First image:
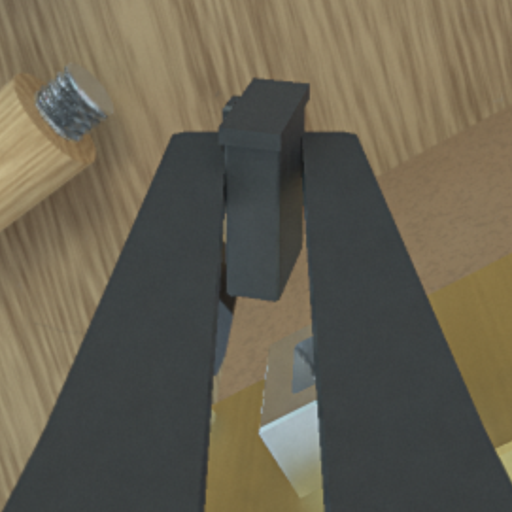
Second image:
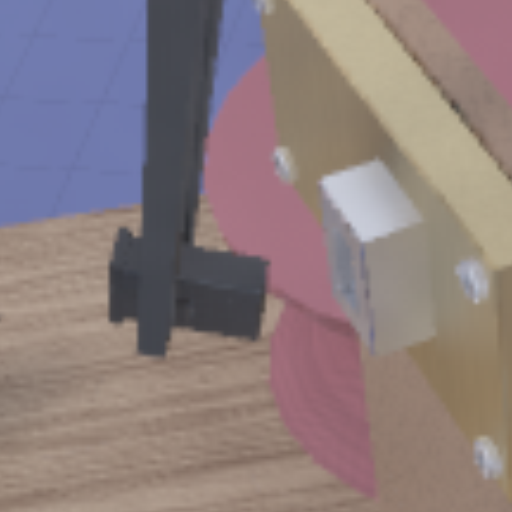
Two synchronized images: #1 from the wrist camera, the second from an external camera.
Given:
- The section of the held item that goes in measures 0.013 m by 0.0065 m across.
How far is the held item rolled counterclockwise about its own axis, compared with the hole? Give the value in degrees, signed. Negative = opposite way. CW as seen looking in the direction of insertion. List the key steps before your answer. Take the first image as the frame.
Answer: Across its tip, its midline runs from (240, 266) to (291, 274)
Matched to the hole, that would run from (239, 270) to (292, 270)
So it's rolled about 15° clockwise
Answer: -15
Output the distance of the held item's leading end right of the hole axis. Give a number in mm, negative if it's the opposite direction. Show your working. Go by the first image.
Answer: Tip at (266, 270), hole at (318, 356)
Gap along the axis ≈ 13.0 mm
Pushed straight in, it lands at (318, 355)
Its miss has a component of 0.6 px right
Scale that way ≈ 8.02 px/mm
Offset = 0.6 / 8.02 = 0.1 mm
Answer: +0.1
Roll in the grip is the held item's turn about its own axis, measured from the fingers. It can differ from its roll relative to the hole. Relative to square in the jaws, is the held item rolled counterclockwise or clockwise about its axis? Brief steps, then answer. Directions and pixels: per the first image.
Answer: Across its tip, its midline runs from (240, 266) to (291, 274)
Square in the fingers, that would run from (239, 270) to (292, 270)
So it's rolled about 15° clockwise
Answer: clockwise
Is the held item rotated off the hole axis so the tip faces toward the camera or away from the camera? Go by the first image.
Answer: away
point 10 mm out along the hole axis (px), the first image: (277, 291)
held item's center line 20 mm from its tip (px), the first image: (266, 123)
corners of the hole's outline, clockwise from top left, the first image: (294, 344), (342, 320), (344, 369), (291, 395)
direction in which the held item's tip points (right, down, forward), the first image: [0.00, 0.90, 0.43]
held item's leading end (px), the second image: (264, 300)
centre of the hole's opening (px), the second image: (345, 270)
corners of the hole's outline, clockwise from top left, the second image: (331, 220), (351, 248), (359, 319), (340, 290)
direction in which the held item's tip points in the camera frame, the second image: [0.98, 0.17, -0.11]
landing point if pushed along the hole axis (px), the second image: (345, 271)
